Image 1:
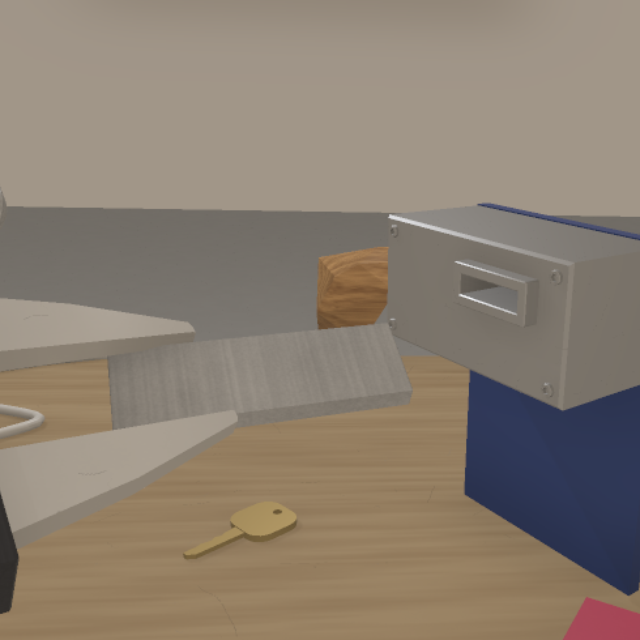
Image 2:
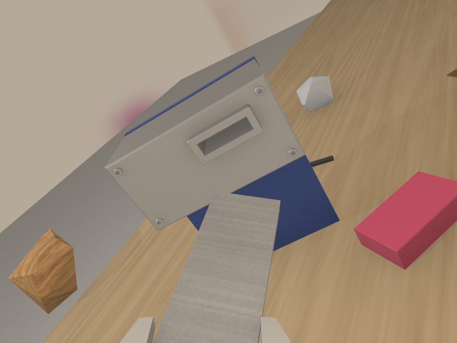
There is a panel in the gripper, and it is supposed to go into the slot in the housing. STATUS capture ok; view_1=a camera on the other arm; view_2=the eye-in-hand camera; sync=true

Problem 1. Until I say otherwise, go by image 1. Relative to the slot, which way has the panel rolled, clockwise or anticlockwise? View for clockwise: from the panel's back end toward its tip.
Clockwise
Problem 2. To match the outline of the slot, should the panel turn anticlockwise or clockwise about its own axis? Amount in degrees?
Anticlockwise, 30°
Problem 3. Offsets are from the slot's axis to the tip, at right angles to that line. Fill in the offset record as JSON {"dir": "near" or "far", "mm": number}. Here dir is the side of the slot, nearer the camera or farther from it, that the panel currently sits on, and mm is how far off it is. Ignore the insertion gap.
{"dir": "far", "mm": 6.8}
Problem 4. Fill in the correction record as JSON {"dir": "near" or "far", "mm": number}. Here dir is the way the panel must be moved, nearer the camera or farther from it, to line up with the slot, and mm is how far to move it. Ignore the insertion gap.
{"dir": "near", "mm": 6.8}
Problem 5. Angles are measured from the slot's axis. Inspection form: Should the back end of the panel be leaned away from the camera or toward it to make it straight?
The back end should be leaned 17° toward the camera.
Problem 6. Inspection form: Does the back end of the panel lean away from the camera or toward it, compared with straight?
The back end leans 17° away from the camera.
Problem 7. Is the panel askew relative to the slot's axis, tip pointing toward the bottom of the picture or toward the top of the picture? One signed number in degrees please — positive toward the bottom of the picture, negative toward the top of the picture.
6
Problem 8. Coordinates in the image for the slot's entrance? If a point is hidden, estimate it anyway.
(486, 293)
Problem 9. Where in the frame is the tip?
(398, 362)
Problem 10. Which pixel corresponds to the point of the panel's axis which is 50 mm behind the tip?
(232, 382)
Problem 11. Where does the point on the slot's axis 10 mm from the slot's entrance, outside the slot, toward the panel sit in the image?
(463, 297)
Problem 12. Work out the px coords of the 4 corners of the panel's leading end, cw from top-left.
(388, 322), (413, 390), (409, 404), (385, 337)
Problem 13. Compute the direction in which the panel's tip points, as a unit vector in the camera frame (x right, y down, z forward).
[0.93, -0.09, 0.35]
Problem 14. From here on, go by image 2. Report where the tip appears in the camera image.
(247, 201)
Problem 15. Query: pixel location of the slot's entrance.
(225, 137)
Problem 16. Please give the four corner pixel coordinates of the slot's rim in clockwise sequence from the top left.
(197, 144), (246, 117), (253, 129), (204, 156)
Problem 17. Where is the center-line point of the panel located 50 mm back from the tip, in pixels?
(216, 311)
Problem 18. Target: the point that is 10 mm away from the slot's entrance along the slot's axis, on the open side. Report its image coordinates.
(225, 145)
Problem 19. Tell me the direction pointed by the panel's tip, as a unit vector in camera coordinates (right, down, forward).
[0.23, -0.58, 0.78]
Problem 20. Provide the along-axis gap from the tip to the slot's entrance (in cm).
3.52 cm
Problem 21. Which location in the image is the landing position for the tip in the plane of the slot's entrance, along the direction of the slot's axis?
(241, 164)
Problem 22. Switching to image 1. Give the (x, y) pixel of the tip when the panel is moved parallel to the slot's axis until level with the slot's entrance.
(483, 342)
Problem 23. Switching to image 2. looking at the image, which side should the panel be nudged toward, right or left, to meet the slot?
left
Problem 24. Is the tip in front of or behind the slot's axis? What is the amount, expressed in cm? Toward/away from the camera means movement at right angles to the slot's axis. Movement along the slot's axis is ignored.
Behind, 1.56 cm
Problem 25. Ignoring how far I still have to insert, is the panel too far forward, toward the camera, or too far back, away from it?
It's too far back.
